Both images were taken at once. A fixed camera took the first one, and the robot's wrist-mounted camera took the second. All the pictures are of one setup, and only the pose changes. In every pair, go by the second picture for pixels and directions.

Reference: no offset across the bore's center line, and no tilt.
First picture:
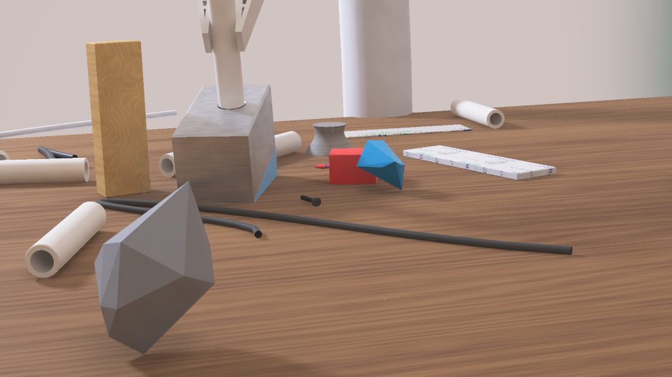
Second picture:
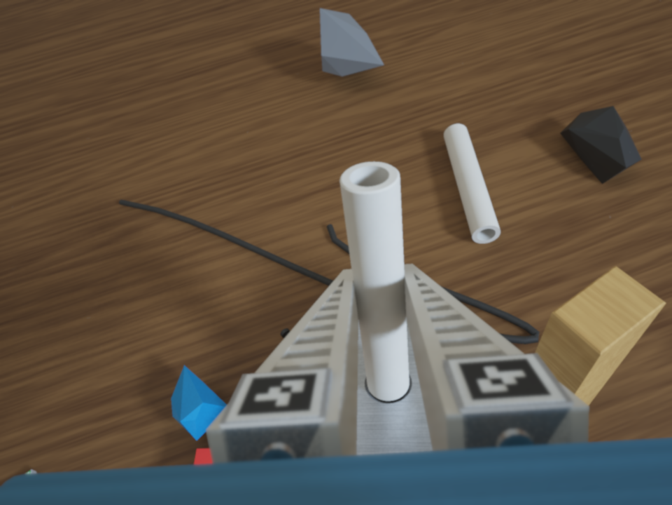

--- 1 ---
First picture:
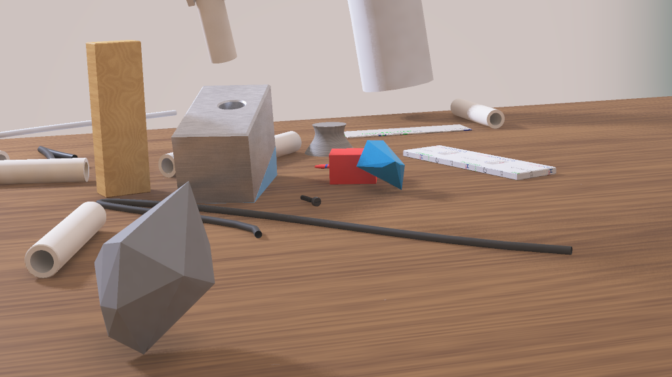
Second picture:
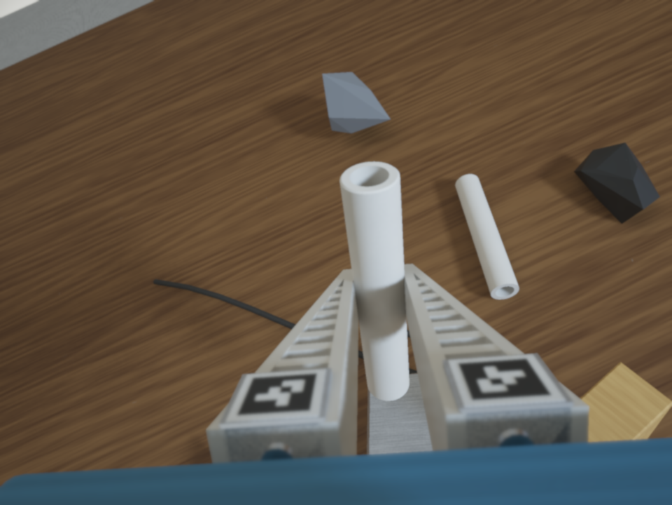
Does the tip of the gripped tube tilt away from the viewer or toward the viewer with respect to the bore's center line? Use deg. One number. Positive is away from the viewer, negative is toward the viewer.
2.0

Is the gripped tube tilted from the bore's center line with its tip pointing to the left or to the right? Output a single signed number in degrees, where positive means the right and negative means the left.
-7.4

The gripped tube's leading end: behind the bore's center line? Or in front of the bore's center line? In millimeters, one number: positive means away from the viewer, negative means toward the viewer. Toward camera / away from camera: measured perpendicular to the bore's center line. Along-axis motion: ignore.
20

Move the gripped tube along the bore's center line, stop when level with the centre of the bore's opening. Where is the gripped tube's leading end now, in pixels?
(403,431)

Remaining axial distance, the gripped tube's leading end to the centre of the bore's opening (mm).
37 mm

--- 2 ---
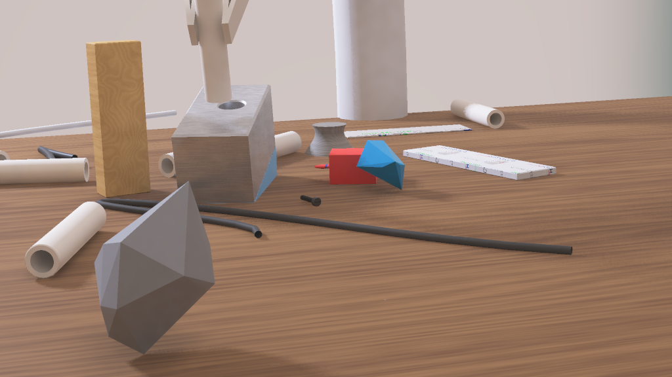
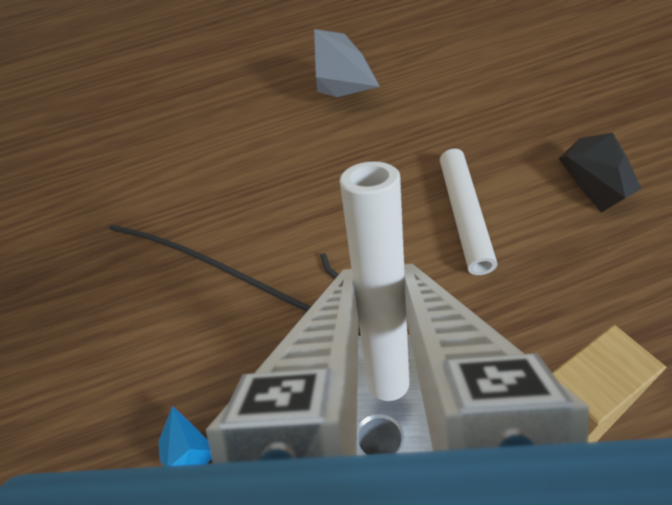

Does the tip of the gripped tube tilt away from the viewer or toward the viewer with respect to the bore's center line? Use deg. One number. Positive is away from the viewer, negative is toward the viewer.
0.0

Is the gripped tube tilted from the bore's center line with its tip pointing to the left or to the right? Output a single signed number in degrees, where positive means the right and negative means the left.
0.0

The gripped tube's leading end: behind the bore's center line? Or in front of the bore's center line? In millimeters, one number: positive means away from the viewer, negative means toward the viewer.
17

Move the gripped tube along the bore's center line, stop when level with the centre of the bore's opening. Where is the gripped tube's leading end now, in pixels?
(389,397)

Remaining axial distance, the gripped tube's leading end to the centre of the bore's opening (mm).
10 mm

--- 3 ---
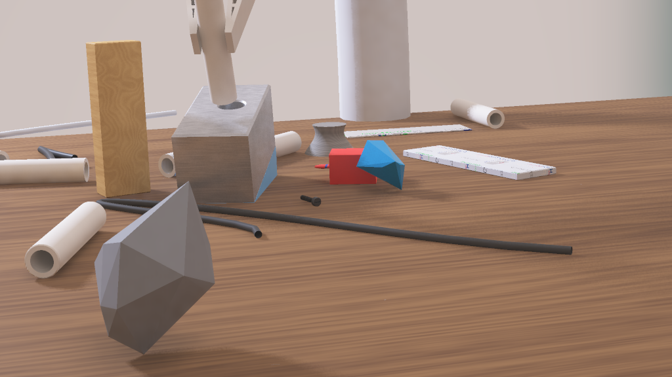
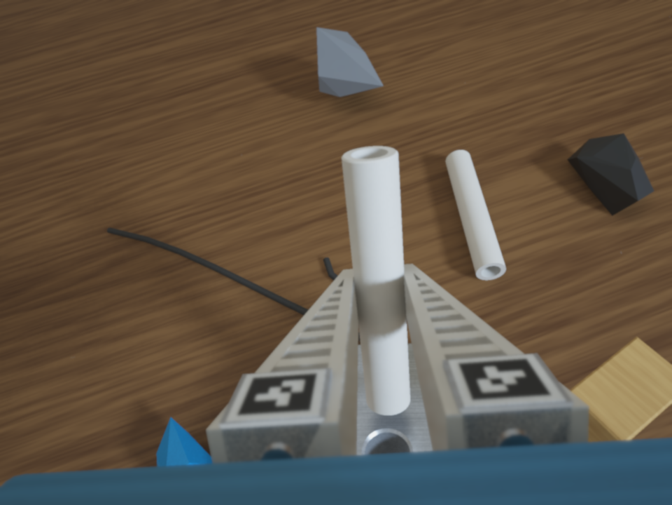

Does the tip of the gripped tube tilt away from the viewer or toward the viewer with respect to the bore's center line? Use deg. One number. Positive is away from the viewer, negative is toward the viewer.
-12.9

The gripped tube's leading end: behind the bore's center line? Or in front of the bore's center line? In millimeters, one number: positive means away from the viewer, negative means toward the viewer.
16

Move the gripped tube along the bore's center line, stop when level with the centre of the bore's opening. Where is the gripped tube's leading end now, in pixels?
(389,413)

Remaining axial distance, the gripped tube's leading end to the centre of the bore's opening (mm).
10 mm
